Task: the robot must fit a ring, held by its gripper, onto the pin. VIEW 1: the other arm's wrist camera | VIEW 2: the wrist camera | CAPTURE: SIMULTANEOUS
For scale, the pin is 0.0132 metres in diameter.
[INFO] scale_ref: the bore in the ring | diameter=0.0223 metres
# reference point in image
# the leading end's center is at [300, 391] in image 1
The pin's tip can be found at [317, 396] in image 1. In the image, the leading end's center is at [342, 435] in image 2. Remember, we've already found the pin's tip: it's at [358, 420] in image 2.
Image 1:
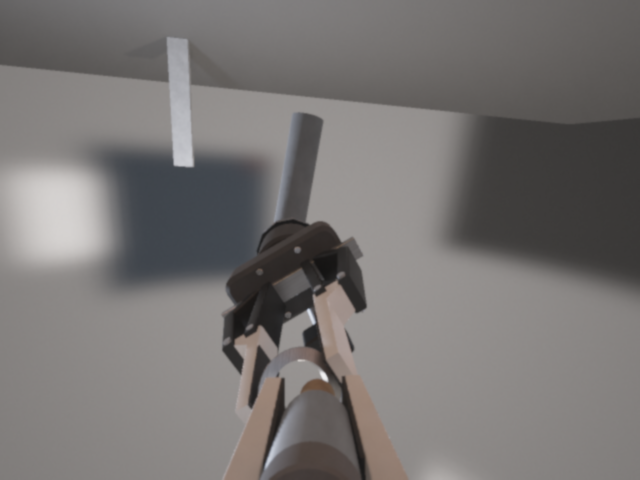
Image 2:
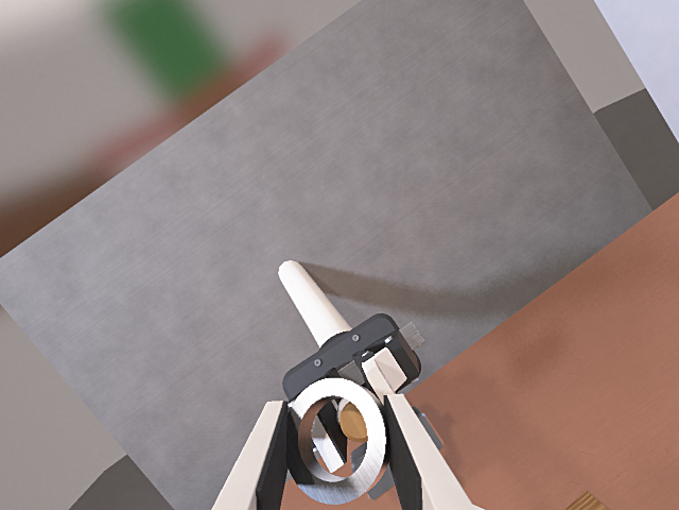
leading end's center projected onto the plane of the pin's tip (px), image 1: [299, 394]
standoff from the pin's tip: 5 mm
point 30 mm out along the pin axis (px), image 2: [355, 430]
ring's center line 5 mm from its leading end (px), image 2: [337, 435]
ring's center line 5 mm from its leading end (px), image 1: [299, 390]
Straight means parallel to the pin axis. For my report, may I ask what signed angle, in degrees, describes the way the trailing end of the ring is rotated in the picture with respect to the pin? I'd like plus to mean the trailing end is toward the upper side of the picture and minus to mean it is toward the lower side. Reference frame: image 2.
+5°
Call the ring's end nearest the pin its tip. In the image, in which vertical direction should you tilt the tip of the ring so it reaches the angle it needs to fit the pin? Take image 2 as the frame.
Up
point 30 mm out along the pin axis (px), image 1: [318, 375]
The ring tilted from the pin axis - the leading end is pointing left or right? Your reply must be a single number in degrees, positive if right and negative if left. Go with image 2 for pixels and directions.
+15
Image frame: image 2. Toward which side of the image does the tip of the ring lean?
Right
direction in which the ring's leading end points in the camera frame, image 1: [0.16, -0.38, -0.91]
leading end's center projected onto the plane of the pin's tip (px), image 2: [343, 433]
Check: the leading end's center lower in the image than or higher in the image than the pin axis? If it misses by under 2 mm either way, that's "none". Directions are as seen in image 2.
lower
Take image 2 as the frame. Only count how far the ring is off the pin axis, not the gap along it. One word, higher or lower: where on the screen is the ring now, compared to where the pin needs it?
lower
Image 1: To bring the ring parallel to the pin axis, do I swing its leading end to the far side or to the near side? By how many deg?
far side, 14 deg
